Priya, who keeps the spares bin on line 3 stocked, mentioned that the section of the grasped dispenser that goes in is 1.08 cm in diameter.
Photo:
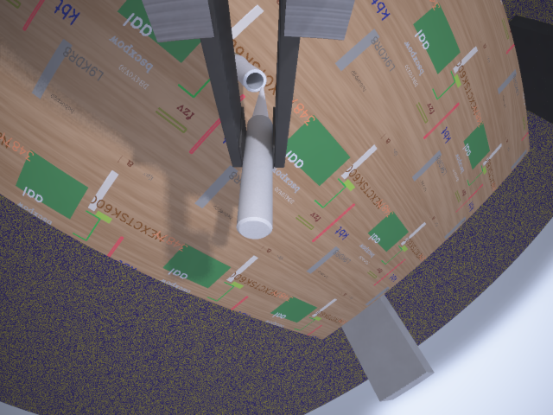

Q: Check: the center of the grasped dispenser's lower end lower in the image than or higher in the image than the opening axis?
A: lower

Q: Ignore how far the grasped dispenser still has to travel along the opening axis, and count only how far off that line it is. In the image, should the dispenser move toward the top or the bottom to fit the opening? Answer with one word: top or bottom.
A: top

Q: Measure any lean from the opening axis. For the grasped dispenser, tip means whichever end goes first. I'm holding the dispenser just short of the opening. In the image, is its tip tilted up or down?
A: Up

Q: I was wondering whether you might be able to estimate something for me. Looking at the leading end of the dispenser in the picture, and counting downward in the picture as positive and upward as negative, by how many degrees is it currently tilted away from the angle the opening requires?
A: -13.2°

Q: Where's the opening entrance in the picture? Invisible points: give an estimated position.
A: x=255, y=80

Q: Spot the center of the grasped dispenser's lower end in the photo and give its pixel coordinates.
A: x=262, y=88

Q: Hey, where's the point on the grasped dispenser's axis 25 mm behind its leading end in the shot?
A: x=261, y=106

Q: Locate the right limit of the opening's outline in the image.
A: x=263, y=80

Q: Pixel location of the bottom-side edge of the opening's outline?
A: x=255, y=89

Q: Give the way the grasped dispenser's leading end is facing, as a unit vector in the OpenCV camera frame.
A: [-0.01, -0.76, 0.65]

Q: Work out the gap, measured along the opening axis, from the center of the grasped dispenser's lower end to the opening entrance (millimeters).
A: 3.5 mm

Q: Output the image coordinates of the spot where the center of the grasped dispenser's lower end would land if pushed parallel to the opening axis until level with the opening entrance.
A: x=260, y=87

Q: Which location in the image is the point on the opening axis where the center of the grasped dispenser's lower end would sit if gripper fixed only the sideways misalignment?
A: x=256, y=81

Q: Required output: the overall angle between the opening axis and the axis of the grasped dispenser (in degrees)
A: 20.7 degrees
